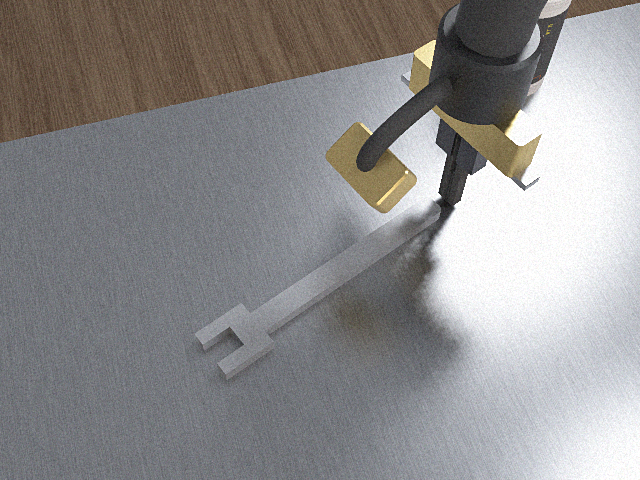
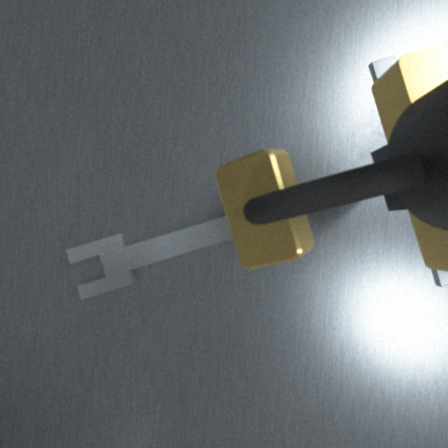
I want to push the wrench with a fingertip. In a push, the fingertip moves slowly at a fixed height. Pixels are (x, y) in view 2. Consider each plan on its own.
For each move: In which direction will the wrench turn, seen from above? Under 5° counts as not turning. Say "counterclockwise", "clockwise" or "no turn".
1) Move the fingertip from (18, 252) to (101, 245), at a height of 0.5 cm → no turn
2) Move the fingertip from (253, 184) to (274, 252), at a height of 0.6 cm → clockwise
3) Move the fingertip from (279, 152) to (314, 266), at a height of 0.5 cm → clockwise
